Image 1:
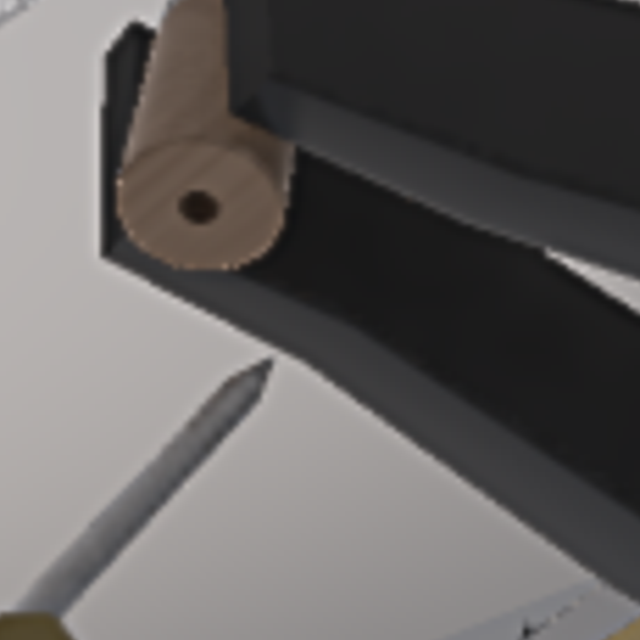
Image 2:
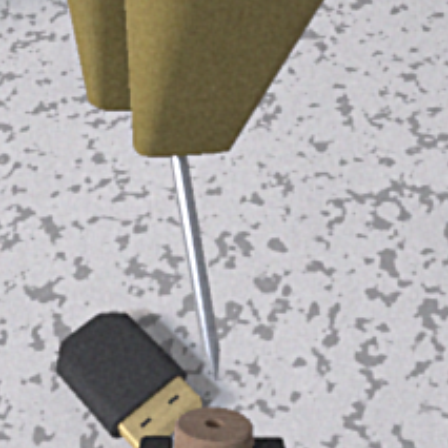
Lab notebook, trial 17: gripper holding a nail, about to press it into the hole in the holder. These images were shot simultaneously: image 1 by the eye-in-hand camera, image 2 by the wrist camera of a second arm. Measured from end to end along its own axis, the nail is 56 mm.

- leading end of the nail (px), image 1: (272, 358)
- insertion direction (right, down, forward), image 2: [-0.02, 0.99, 0.13]
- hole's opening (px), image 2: (214, 423)

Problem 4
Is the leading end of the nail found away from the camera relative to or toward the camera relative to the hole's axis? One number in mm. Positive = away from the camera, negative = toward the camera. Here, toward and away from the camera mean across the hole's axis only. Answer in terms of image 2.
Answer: -8

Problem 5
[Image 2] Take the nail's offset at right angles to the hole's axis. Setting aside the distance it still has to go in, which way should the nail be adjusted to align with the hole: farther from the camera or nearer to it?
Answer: Farther
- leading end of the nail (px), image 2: (216, 380)
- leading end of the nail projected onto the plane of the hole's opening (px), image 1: (287, 262)

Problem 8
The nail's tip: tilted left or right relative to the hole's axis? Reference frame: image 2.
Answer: right

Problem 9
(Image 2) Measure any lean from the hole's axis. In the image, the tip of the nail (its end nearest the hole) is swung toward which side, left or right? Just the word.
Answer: right
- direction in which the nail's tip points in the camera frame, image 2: [0.17, 0.95, -0.25]
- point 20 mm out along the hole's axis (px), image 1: (159, 398)
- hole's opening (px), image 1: (198, 207)
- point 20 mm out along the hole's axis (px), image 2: (217, 297)
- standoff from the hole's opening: 10 mm

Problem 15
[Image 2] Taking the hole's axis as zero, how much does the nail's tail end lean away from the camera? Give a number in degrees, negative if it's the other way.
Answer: +21.4

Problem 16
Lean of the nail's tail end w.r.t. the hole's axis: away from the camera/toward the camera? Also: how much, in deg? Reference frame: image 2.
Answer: away, 21.4°
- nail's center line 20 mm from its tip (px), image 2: (193, 242)
